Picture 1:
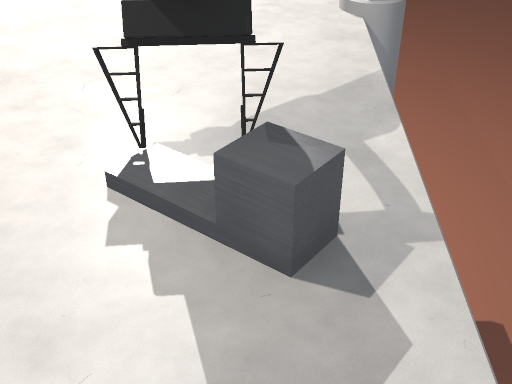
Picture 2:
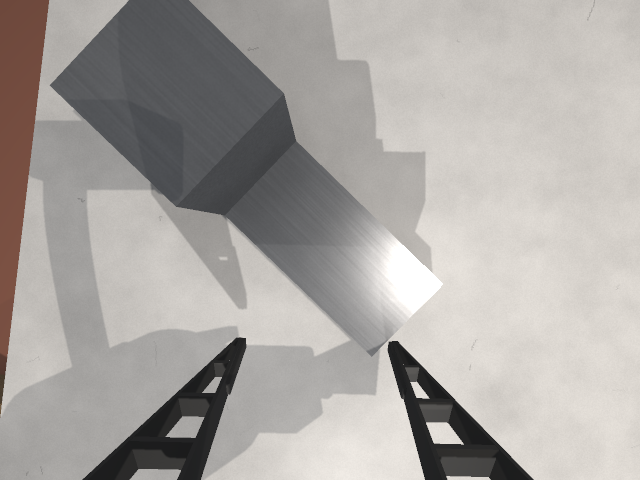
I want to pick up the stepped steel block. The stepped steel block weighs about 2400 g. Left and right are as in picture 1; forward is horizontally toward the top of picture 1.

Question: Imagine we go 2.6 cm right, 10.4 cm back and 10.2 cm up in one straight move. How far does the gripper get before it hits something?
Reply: All the way
